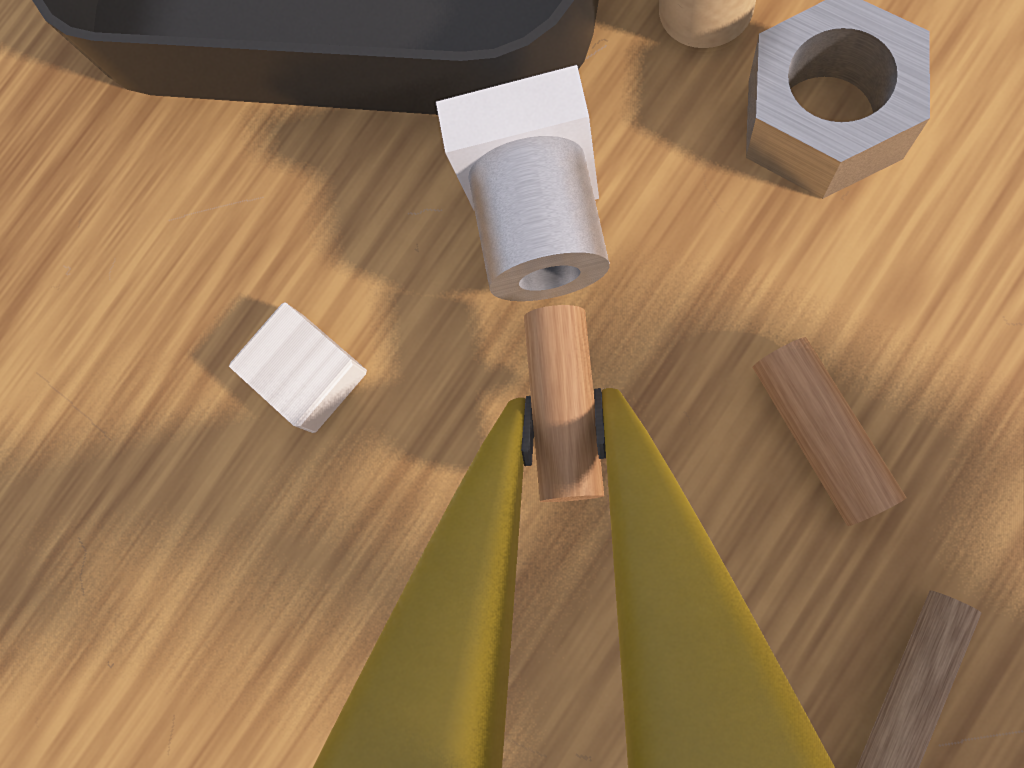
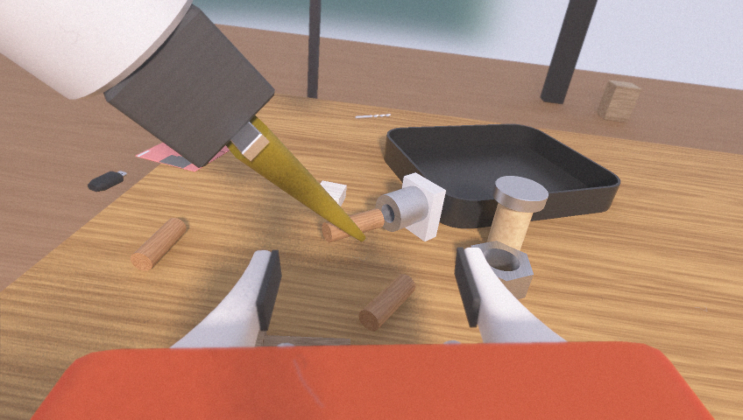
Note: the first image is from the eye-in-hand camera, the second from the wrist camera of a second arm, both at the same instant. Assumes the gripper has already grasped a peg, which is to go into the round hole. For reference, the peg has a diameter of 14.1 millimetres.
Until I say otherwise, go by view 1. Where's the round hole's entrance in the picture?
x=549, y=278
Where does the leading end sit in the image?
x=554, y=314
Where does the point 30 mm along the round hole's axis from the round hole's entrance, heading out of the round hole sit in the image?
x=575, y=404
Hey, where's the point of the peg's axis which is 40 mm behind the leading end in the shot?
x=571, y=489
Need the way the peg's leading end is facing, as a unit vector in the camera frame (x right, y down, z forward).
[-0.08, -0.97, 0.21]
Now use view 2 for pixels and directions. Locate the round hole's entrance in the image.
x=387, y=213
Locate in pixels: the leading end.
x=378, y=218
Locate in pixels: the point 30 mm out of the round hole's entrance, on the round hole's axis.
x=355, y=225
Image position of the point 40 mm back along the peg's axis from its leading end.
x=329, y=231
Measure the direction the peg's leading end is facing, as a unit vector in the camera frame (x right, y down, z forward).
[0.83, -0.21, 0.51]
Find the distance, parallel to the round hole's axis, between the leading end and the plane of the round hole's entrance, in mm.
8.2 mm
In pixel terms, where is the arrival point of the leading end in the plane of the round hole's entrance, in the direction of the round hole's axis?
x=387, y=214
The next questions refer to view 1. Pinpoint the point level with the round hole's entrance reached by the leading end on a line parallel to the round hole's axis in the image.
x=547, y=281
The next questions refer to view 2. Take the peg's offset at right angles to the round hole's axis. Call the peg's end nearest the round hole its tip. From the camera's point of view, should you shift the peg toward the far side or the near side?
The near side
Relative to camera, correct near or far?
Near
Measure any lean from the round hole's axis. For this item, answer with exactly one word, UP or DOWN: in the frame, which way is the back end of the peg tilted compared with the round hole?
UP
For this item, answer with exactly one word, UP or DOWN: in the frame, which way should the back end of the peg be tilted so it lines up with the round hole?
DOWN
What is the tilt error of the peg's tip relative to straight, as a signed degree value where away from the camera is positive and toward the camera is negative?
-5°
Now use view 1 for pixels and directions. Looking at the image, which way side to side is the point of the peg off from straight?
Right
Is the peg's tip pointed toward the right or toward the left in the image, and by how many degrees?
Toward the right, 6°
